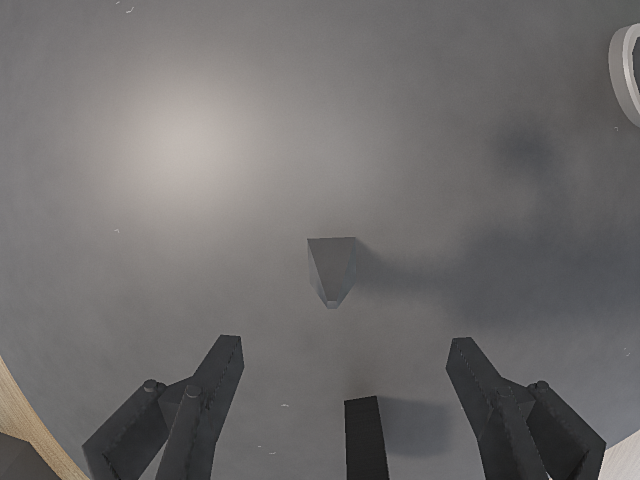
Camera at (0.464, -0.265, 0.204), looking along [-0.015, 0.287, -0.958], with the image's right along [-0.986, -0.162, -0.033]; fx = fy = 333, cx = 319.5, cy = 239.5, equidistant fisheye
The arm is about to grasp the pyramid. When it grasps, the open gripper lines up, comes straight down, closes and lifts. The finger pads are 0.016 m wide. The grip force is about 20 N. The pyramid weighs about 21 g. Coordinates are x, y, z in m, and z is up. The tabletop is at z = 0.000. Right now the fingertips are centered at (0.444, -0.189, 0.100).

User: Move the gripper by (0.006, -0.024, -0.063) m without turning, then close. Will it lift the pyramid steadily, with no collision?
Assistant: No

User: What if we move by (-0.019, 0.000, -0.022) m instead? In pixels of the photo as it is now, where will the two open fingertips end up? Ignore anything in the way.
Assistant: (295, 331) and (469, 329)

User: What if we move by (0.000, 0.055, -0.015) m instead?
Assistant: (245, 417) and (403, 421)

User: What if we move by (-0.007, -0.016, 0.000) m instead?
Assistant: (264, 322) and (478, 322)

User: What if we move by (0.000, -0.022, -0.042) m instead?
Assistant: (266, 264) and (436, 266)

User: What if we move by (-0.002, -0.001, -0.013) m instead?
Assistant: (253, 333) and (444, 334)

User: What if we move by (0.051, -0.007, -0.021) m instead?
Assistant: (152, 290) and (328, 299)

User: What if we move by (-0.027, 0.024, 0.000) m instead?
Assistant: (301, 405) and (481, 398)

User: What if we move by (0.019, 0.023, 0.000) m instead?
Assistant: (199, 384) and (390, 393)
